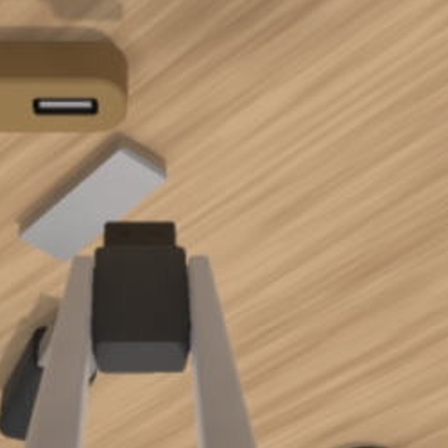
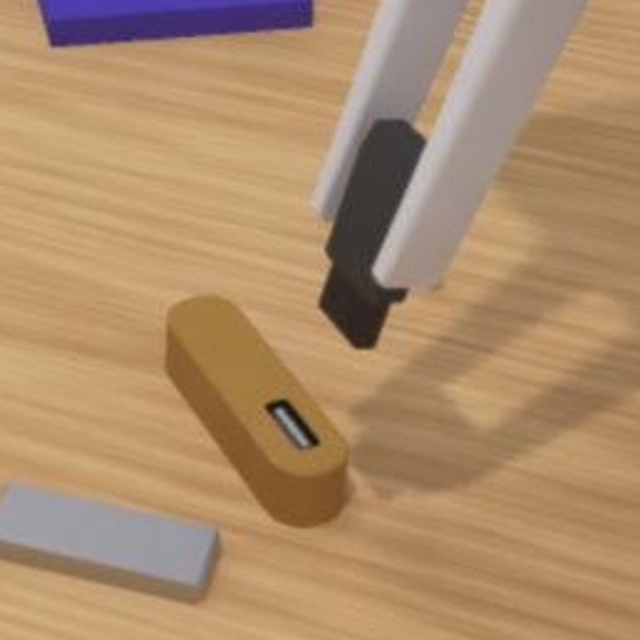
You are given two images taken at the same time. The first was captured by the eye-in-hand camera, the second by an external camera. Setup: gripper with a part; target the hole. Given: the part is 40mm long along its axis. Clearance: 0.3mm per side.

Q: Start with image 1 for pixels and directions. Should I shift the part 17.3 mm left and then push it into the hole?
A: No. Tilt the part's back end 14° to the far side, pivoting on its tip. Then make that move, and guide it straight in.
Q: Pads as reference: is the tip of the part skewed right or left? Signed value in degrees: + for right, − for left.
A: 0
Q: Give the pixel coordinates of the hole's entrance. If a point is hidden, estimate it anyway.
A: (65, 106)
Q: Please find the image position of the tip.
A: (139, 230)
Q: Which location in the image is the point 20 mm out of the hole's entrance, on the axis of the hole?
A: (60, 166)
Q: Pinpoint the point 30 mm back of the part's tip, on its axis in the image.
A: (140, 322)
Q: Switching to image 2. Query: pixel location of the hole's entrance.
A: (292, 424)
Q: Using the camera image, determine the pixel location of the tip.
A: (345, 326)
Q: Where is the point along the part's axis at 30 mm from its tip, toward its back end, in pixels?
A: (395, 187)
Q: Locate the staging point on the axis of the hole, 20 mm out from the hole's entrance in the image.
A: (298, 346)
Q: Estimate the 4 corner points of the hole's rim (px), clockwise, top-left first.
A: (262, 404), (286, 397), (323, 444), (298, 451)
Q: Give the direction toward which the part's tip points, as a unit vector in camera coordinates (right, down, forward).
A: [-0.21, 0.86, 0.46]
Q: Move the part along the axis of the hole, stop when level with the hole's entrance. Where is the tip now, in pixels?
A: (331, 480)
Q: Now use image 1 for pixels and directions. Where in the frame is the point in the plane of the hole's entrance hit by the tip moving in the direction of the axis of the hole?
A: (139, 109)
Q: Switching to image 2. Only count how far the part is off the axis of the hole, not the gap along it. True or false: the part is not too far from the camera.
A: True
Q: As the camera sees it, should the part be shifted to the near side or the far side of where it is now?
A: the far side
